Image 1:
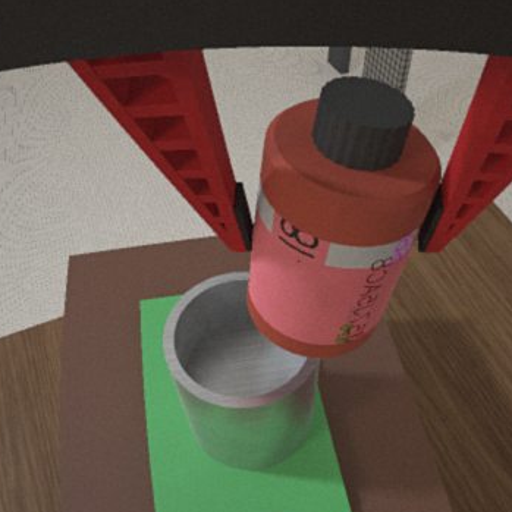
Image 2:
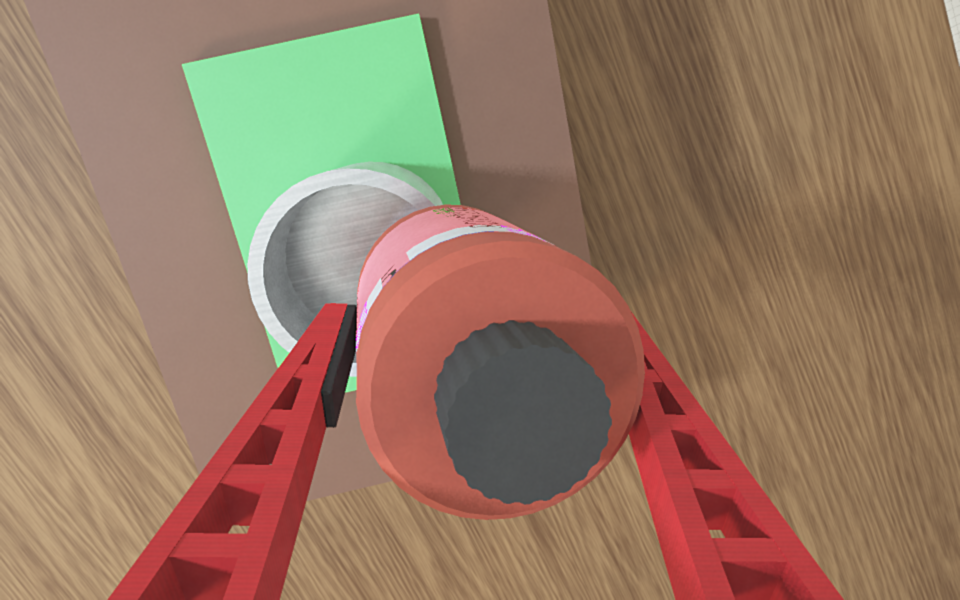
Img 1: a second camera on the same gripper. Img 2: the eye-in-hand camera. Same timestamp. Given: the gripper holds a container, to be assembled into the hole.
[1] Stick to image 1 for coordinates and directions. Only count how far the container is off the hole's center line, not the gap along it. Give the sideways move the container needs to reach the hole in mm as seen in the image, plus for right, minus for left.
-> -24.4 mm

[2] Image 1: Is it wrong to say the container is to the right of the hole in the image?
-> No

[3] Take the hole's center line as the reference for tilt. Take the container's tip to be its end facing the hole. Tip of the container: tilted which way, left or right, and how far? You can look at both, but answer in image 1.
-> 5.7° to the left

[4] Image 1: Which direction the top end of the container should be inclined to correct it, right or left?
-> It should be inclined to the left.

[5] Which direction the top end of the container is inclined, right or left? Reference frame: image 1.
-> It is inclined to the right.
